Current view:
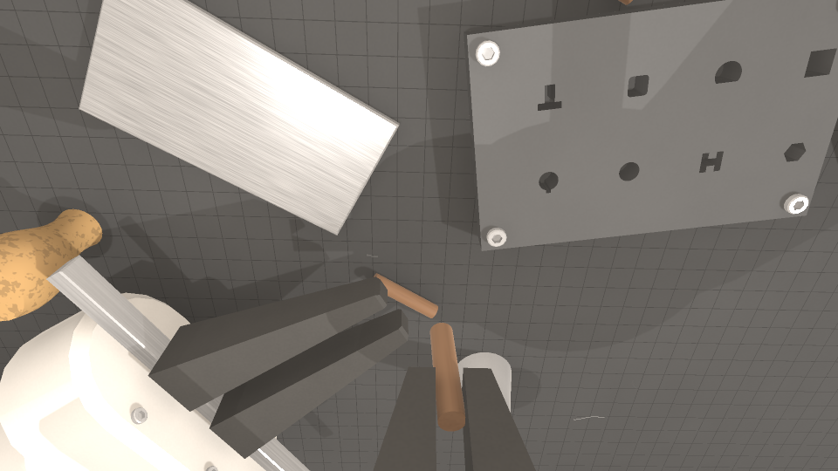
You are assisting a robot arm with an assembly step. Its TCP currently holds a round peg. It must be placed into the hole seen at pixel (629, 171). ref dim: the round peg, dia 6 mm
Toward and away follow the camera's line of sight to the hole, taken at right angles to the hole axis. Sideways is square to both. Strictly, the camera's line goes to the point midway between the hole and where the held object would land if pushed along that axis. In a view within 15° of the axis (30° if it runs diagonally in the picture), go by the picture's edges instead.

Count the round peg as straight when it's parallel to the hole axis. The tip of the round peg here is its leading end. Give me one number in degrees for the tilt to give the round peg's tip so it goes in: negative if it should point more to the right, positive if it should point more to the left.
-2°

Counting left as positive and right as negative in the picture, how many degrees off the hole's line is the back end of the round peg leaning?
-2°

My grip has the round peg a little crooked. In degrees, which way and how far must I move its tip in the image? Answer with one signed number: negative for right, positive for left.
-2°

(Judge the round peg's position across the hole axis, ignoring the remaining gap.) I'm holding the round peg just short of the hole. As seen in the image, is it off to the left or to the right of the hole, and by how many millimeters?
To the left, 68 mm

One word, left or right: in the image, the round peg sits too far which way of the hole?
left
